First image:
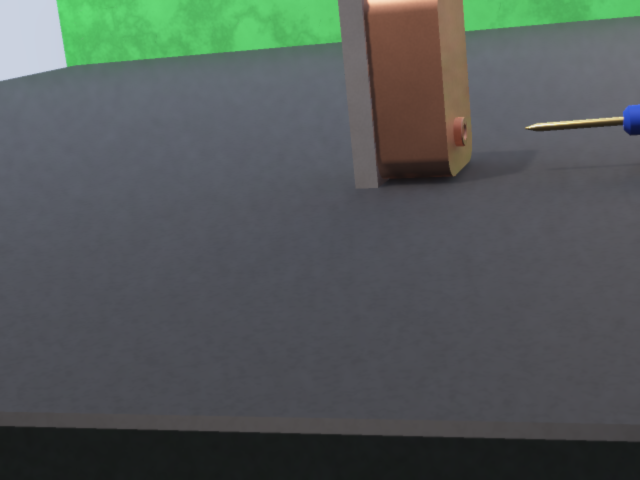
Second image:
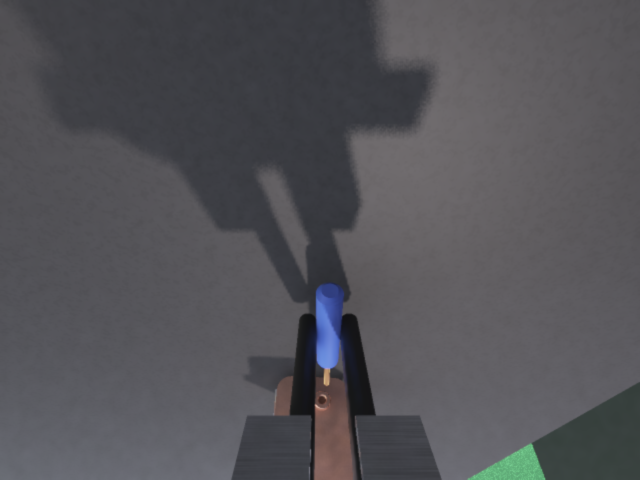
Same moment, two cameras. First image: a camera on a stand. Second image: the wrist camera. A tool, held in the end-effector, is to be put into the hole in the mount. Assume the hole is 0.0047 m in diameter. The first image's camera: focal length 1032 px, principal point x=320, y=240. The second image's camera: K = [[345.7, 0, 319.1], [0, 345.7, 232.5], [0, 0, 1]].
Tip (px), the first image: x=524, y=128
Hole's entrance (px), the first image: x=464, y=131
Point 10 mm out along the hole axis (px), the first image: x=492, y=130
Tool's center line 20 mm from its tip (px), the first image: x=583, y=124
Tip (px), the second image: x=326, y=385
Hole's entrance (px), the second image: x=322, y=399
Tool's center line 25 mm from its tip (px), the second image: x=327, y=366
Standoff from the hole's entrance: 21.3 mm
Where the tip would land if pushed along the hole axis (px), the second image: x=322, y=399
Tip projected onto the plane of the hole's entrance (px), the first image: x=464, y=131
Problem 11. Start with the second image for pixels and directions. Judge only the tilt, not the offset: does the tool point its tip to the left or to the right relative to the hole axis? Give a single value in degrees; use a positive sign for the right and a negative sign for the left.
5
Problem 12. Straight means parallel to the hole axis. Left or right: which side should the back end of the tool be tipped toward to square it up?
Right
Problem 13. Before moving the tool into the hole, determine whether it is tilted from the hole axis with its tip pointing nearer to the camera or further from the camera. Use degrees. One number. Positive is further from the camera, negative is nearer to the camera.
2
